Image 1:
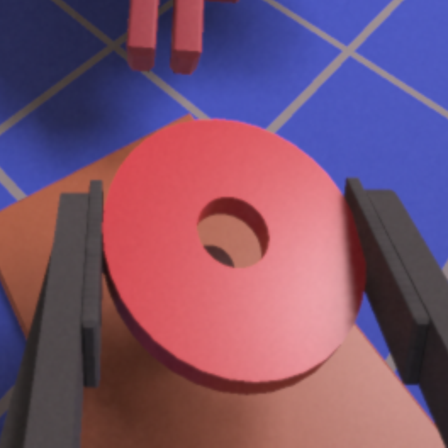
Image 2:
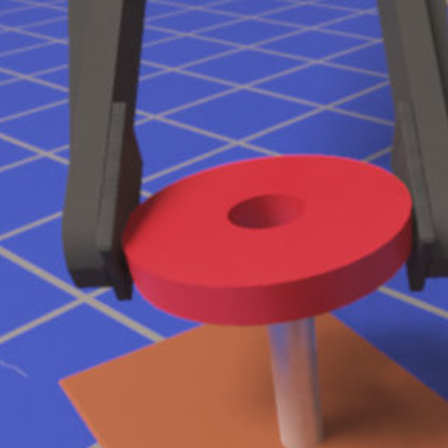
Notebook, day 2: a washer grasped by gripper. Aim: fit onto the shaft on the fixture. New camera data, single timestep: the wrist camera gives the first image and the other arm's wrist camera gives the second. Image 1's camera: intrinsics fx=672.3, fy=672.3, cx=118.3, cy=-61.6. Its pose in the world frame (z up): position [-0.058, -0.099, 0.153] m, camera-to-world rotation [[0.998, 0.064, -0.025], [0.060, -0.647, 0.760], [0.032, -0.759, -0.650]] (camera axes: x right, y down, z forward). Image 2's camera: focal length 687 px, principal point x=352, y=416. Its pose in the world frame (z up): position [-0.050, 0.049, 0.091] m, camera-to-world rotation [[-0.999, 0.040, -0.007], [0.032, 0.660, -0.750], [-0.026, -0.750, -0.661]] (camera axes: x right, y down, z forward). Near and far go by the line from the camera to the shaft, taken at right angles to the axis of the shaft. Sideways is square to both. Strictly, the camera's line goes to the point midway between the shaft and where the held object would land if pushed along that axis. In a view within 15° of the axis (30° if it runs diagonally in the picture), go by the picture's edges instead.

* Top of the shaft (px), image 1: x=211, y=267
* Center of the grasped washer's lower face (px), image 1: x=226, y=248
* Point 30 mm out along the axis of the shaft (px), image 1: x=237, y=176
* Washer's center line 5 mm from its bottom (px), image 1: x=231, y=234
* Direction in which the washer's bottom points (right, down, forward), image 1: [-0.09, 0.76, 0.65]
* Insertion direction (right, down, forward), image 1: [-0.03, 0.76, 0.65]
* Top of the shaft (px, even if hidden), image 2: x=287, y=290
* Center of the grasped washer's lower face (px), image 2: x=273, y=248
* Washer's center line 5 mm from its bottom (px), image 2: x=267, y=217
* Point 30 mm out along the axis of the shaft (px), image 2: x=266, y=88
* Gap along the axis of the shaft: 7.3 mm
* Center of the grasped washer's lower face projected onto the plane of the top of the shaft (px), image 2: x=277, y=290
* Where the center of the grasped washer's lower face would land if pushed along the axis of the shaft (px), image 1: x=220, y=267
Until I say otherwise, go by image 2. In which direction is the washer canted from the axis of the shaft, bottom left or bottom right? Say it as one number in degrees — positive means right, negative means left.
3
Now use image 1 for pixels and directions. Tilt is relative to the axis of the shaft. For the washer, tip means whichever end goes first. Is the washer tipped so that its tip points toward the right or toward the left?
Its tip points toward the left.
